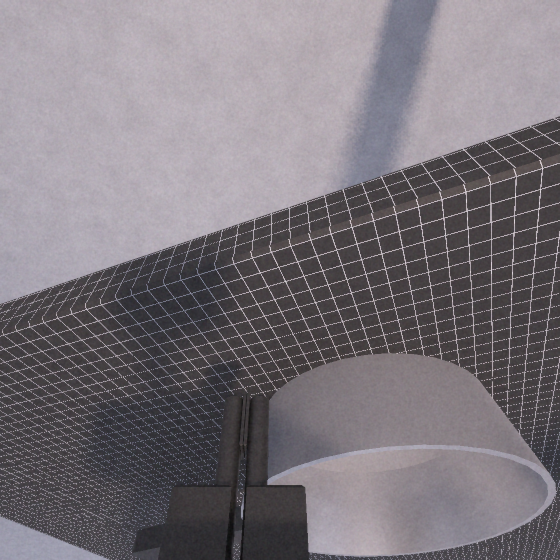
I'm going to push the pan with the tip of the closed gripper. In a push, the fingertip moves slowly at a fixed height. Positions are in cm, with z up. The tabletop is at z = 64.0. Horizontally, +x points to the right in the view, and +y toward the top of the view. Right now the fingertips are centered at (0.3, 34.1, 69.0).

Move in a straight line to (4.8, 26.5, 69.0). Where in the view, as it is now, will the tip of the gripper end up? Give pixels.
(345, 483)

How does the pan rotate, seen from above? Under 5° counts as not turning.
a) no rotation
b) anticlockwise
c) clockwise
a
